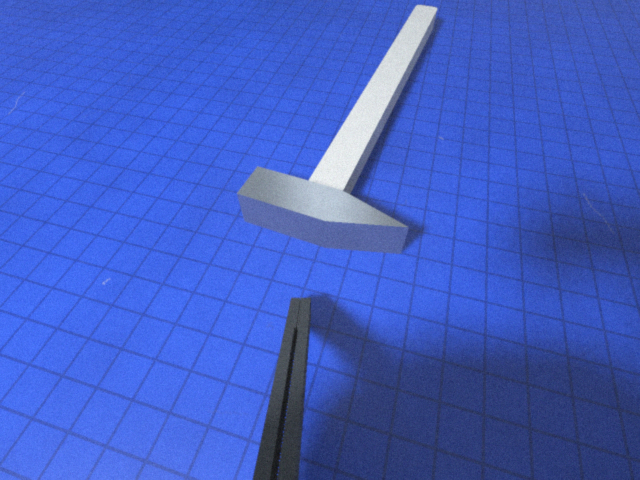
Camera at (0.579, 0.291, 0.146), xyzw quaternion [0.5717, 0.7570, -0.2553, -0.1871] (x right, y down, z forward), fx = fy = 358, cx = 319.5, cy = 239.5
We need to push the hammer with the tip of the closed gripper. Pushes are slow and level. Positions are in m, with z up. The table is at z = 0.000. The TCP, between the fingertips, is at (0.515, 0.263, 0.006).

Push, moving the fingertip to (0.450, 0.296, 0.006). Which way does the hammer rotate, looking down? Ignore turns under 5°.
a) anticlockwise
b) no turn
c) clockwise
a
